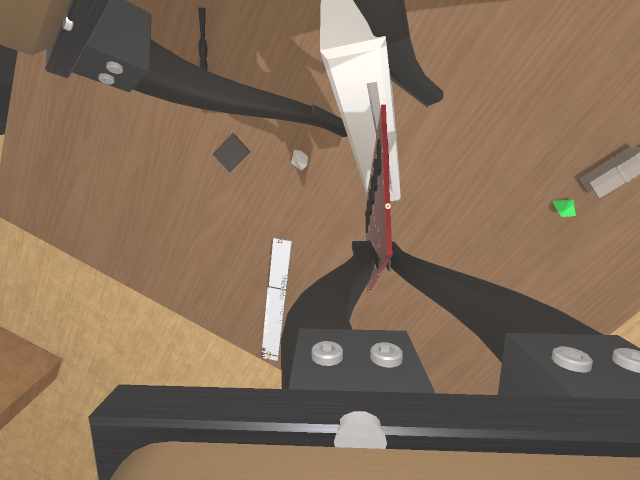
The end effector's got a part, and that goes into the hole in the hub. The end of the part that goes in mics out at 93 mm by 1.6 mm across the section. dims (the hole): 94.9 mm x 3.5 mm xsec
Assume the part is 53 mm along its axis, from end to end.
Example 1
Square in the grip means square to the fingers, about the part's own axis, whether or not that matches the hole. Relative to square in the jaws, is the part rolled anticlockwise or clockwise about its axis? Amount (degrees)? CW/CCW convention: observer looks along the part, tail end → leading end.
2.9° anticlockwise

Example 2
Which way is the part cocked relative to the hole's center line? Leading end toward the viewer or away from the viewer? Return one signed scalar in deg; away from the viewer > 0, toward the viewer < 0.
0.0

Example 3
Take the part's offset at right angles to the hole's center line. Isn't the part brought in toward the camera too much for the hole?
No

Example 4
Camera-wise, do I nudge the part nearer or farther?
nearer

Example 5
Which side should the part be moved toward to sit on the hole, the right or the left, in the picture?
right

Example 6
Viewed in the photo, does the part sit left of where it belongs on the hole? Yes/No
Yes

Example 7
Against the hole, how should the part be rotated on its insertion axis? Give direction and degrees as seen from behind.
Anticlockwise 10.7°

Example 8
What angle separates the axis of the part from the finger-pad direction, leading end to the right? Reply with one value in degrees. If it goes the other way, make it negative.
0.0
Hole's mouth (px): x=383, y=153
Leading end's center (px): x=372, y=168
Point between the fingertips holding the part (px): x=373, y=244
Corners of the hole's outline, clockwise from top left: x=366, y=84, x=377, y=82, x=392, y=192, x=386, y=193
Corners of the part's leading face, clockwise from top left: x=380, y=108, x=385, y=108, x=368, y=203, x=365, y=203
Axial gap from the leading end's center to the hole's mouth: 5.2 mm
